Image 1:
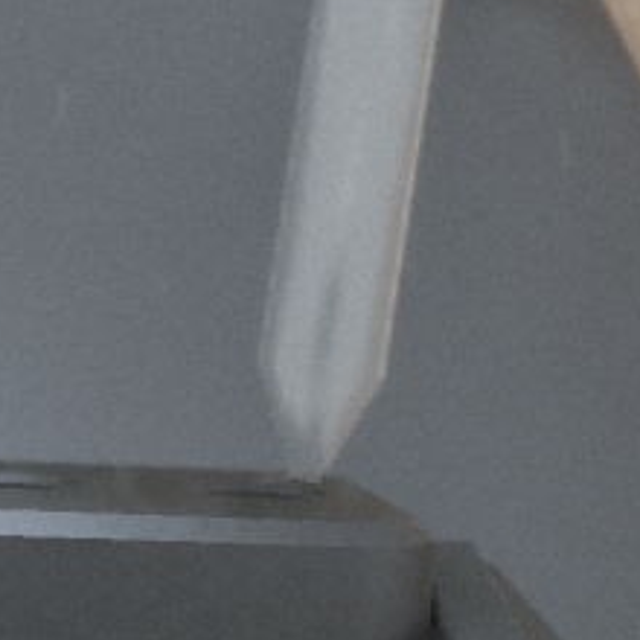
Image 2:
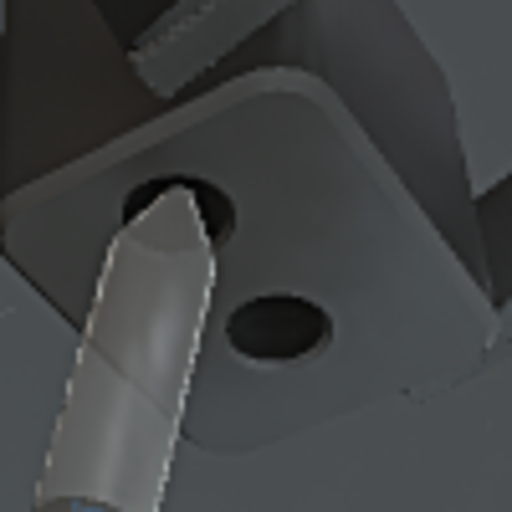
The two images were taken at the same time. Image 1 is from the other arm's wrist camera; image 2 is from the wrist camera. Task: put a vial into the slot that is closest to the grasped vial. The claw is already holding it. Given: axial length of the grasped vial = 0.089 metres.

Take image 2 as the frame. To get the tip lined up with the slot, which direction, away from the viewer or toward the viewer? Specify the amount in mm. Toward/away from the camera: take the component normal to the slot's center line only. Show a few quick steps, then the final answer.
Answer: Image 2: tip at (179,196), slot at (175,220)
Image 1: tip at (302,482), slot at (257,489)
Let g be the gap along the axis, d the offset away from image 2's camera, and s the offset to the right in image 2
s ≈ 0.6 mm
In image 2 it looks -2.4 mm out along the axis: 0.69 g + 0.72 d = -2.4
In image 1 it looks 0.8 mm out along the axis: 0.99 g + 0.04 d - 0.1 s = 0.8
Solving: g = 1.0 mm, d = -4.3 mm
Answer: Away, 4.3 mm
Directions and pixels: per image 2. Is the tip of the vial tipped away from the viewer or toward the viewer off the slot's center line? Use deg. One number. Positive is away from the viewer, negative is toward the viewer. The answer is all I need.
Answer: 2
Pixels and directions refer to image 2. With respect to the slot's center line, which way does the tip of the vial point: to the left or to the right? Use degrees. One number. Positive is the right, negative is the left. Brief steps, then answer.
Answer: Tip at (179,196)
30 mm back along its center line: (121,413)
If it were straight, that would be at (189,421)
The difference has a component of 67.3 px to the left
At about 10.97 px/mm, that's 67.3 / 10.97 = 6.1 mm
Its back end leans asin(6.1 / 30) = 12° that way, so its tip points to the right
Answer: 12
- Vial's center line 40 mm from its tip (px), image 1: (374,19)
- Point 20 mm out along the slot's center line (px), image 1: (269,251)
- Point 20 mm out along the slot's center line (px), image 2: (180,362)
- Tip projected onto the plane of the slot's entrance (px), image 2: (179,190)
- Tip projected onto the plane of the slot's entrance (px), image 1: (301,494)
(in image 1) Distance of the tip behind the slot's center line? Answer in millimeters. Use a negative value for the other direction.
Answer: -2.1
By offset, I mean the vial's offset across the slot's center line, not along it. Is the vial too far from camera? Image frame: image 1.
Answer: No
